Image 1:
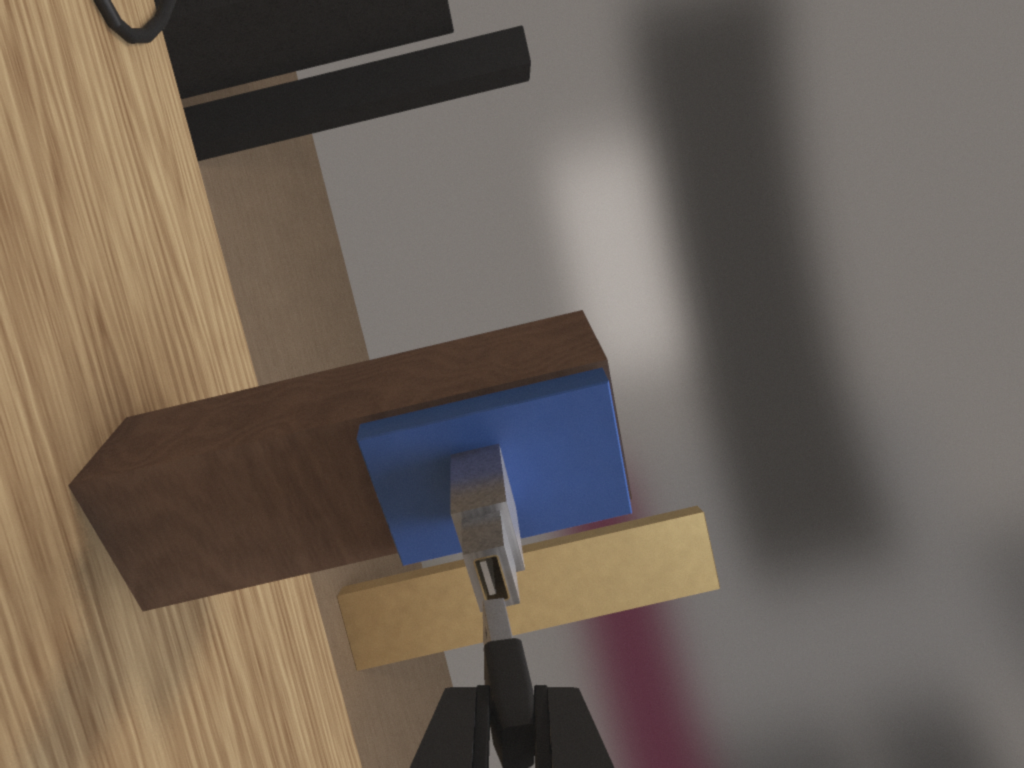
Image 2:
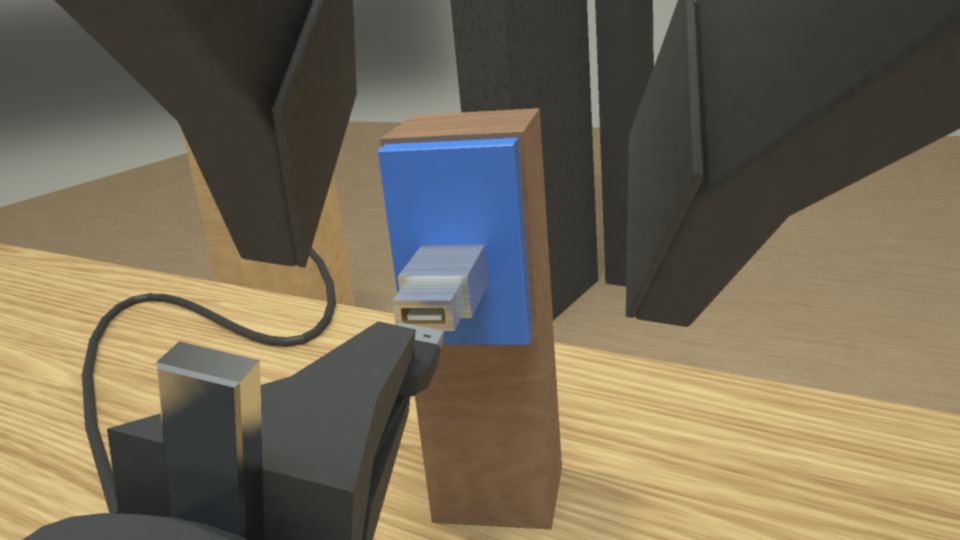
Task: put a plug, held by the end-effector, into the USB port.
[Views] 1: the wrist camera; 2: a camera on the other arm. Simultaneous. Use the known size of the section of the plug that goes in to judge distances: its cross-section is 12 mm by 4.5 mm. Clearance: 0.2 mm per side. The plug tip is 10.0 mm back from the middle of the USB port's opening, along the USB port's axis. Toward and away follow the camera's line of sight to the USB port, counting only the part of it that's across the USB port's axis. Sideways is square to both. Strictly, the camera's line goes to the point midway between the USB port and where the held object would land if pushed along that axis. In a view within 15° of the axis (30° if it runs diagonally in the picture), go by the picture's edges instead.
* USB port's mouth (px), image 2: (423, 315)
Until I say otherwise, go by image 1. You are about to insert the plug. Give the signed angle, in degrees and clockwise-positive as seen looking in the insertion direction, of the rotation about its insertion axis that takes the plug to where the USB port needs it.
-12.4°
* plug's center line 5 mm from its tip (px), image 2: (416, 341)
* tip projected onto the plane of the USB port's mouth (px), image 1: (490, 587)
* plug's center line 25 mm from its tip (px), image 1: (513, 723)
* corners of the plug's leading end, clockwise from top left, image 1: (482, 599), (503, 597), (503, 639), (483, 642)
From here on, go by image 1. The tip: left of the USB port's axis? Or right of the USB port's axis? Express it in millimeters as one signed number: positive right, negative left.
-0.4
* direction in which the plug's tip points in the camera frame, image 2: [0.15, -0.29, 0.95]
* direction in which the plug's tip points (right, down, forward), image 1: [-0.17, -0.45, 0.88]
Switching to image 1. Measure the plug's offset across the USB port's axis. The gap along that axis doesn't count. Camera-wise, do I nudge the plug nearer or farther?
nearer
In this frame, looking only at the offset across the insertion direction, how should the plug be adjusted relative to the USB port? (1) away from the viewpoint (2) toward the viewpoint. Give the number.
2
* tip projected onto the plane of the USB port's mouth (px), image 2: (430, 318)
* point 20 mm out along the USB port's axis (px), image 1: (497, 648)
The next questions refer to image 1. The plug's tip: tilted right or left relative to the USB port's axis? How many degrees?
left, 5.0°
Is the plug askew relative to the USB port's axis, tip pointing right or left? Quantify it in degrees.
left, 5.0°
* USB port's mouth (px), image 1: (491, 579)
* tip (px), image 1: (493, 620)
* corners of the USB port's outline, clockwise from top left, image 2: (400, 307), (444, 307), (445, 323), (402, 323)
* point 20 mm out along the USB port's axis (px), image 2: (402, 348)
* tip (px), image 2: (421, 334)
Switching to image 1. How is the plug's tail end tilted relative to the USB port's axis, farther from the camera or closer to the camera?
farther
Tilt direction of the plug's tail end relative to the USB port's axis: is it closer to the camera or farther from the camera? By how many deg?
farther, 2.1°
